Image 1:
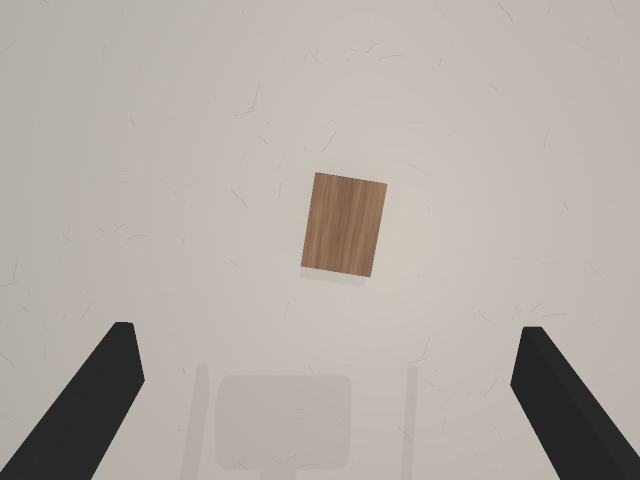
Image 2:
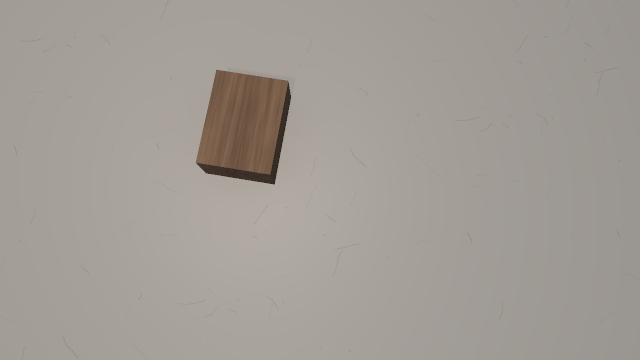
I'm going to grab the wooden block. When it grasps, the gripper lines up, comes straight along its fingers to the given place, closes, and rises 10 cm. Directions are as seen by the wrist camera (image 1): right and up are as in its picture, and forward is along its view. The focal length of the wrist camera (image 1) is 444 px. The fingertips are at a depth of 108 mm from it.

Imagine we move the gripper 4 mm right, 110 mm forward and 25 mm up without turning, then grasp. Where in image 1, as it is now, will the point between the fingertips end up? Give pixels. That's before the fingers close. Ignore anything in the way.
(330, 245)

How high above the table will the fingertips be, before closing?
7 mm

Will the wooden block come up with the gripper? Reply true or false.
true

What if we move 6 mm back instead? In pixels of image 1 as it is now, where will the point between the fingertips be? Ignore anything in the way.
(326, 361)

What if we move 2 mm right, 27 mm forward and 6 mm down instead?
(330, 350)

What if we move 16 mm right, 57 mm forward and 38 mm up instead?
(368, 213)

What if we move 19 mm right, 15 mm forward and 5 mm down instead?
(393, 359)

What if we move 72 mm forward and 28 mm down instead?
(323, 376)

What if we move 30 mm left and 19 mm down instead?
(204, 432)

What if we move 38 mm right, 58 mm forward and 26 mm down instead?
(426, 384)
